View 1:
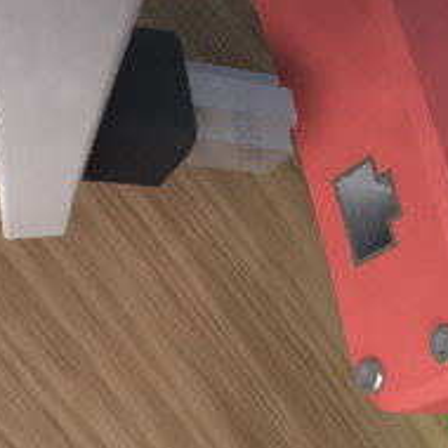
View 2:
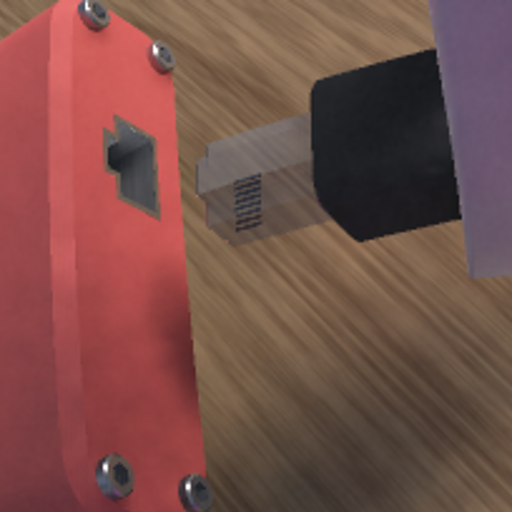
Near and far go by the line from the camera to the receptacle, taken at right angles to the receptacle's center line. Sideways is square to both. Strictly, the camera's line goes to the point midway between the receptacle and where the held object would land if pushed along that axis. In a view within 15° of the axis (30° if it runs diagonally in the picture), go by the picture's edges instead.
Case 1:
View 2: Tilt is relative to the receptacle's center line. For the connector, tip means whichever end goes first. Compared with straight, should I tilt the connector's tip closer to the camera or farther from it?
Farther from the camera.
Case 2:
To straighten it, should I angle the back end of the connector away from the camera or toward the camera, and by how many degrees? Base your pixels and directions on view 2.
Toward the camera, 3 degrees
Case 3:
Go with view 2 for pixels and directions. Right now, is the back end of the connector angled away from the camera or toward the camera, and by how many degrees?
Away from the camera, 3 degrees
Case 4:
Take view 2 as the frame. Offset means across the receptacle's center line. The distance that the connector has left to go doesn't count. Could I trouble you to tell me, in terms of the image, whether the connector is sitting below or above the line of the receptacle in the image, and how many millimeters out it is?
Below, 8.3 mm
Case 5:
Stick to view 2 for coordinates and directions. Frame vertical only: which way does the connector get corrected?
Toward the top
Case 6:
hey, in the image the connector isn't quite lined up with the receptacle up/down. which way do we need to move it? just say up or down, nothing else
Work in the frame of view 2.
up
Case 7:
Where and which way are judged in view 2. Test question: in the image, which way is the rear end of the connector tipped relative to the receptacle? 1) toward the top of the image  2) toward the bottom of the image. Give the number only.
2
